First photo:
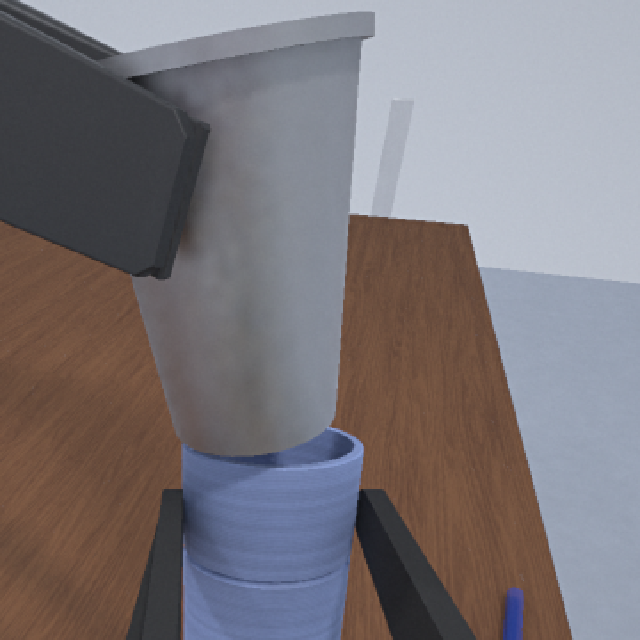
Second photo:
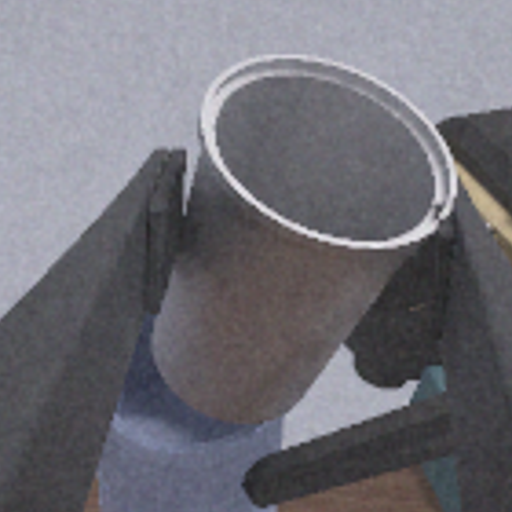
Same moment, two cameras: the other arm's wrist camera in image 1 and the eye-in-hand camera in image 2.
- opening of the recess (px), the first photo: [272, 440]
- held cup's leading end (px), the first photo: [253, 415]
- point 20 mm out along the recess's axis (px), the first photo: [278, 329]
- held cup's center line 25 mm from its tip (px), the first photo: [237, 265]
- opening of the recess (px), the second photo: [189, 370]
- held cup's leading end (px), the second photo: [232, 352]
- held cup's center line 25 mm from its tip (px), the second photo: [277, 258]
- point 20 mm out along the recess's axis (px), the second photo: [190, 291]
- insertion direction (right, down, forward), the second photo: [-0.06, 0.76, 0.65]
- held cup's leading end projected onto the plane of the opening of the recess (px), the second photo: [231, 375]
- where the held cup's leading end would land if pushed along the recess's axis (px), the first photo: [252, 449]
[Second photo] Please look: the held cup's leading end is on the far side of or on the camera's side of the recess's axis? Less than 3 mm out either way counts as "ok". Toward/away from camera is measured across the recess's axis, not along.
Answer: ok
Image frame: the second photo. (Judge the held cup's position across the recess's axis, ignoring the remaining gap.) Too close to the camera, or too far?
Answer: Too close.
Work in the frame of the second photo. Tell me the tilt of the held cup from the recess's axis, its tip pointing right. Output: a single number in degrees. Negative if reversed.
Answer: -15
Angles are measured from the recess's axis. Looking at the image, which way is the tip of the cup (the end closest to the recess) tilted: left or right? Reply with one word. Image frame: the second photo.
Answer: left
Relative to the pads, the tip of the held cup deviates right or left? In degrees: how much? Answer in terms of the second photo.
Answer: 15 degrees left
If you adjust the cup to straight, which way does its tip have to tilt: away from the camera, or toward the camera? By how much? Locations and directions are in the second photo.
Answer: Toward the camera, 3 degrees
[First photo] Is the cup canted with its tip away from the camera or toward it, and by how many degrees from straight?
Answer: Tip away from the camera, 13°
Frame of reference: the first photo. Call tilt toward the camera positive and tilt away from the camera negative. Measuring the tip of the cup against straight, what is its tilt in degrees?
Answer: -13°
